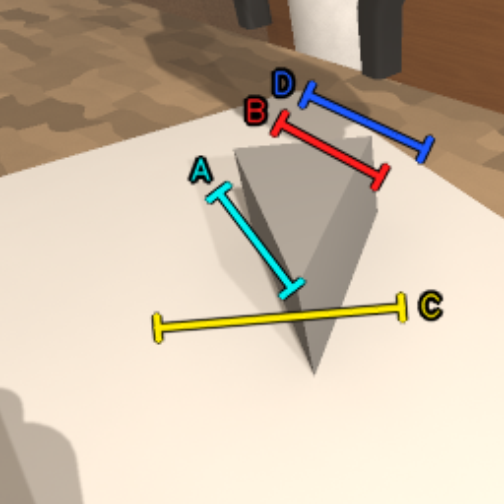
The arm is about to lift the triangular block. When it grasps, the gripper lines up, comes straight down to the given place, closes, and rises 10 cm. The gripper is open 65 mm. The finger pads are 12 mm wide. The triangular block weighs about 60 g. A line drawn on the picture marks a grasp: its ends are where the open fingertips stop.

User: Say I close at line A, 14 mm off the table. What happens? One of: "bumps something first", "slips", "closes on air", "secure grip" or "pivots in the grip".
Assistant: bumps something first
